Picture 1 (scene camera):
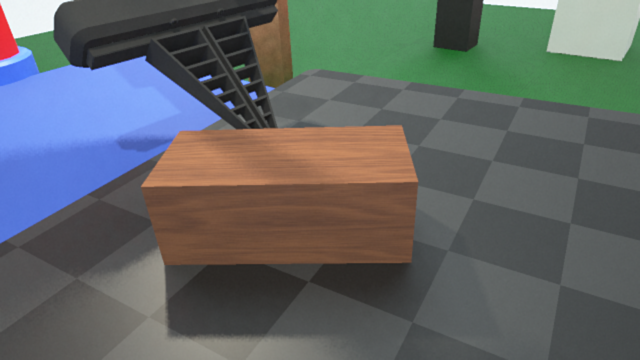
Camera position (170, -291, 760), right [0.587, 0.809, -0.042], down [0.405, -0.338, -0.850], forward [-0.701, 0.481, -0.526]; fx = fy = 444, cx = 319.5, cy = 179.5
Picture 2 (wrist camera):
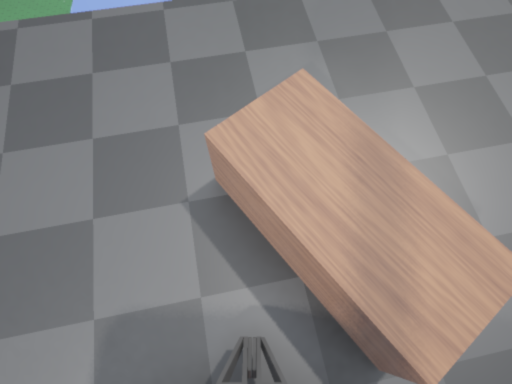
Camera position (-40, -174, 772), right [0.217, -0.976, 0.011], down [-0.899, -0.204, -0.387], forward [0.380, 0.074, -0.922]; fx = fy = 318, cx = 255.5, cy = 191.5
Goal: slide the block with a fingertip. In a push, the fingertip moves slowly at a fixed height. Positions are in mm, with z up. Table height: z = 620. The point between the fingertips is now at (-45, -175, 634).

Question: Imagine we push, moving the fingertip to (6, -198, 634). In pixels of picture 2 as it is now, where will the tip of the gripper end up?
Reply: (327, 229)

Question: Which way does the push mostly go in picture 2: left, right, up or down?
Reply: up

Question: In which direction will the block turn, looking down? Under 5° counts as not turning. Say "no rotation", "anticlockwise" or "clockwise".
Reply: no rotation
